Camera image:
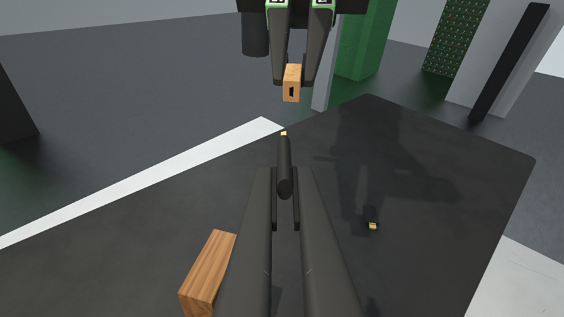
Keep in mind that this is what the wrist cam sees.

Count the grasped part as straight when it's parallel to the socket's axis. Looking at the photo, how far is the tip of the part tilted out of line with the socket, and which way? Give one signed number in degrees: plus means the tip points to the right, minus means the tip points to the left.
-7.3°
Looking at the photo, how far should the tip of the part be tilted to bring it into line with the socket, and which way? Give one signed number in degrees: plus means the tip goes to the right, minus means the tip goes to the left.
7.3°
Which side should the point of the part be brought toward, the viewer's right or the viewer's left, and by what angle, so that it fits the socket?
The viewer's right, 7.3°
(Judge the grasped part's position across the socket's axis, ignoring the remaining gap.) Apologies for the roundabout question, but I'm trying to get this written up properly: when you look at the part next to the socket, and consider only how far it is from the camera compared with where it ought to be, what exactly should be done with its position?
Move it farther from the camera
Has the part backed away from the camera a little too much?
No
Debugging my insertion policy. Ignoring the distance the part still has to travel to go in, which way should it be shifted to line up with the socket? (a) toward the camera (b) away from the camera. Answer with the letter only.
b
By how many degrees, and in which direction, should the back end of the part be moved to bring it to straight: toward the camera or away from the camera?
4.0°, toward the camera
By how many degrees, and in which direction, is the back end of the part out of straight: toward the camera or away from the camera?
4.0°, away from the camera
